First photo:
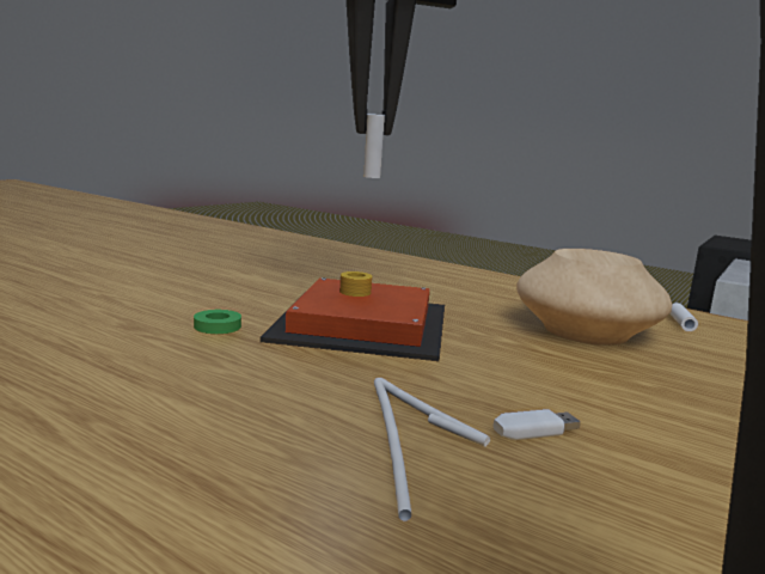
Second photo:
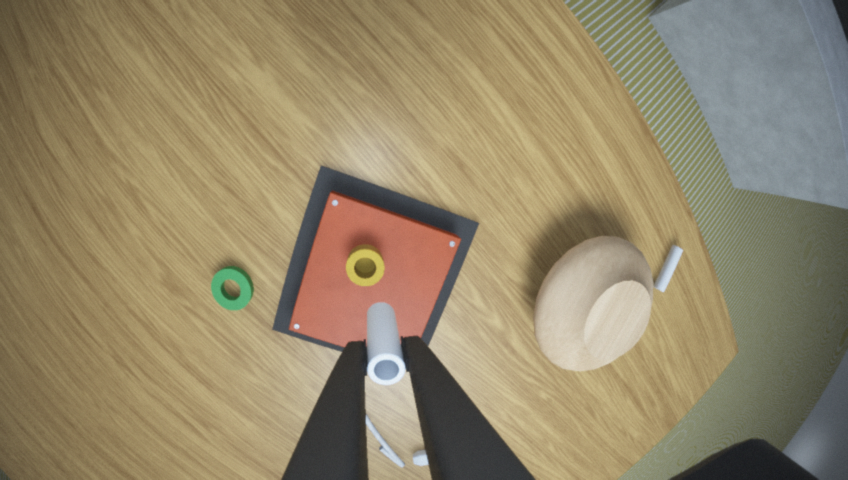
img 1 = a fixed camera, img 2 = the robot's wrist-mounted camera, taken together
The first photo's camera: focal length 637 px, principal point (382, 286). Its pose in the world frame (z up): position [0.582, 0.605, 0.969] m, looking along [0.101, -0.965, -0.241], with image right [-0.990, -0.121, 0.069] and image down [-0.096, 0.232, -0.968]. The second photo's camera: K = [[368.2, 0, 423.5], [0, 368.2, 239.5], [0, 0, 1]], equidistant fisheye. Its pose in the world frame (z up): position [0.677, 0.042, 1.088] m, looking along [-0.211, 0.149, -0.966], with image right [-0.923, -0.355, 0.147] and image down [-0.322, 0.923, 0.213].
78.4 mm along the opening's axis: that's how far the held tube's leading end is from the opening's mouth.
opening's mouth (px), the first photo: (356, 274)
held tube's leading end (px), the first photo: (371, 177)
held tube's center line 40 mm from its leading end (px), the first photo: (375, 124)
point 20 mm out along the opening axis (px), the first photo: (357, 250)
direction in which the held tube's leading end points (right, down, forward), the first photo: [-0.07, 0.97, 0.24]
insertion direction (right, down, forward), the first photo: [-0.07, 0.97, 0.24]
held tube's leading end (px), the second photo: (380, 315)
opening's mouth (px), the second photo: (365, 268)
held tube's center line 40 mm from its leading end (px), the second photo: (385, 359)
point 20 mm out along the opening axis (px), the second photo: (365, 277)
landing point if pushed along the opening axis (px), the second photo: (376, 267)
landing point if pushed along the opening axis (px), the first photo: (365, 274)
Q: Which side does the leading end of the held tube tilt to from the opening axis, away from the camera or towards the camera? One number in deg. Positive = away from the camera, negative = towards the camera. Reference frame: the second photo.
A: 0
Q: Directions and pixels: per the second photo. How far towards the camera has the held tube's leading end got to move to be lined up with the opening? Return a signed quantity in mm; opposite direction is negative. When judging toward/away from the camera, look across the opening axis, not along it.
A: -0.4
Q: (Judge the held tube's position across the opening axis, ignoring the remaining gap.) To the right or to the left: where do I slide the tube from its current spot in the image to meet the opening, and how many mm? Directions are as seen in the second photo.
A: To the left, 7.7 mm
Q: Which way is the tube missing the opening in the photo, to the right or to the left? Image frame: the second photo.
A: It's missing it to the right.
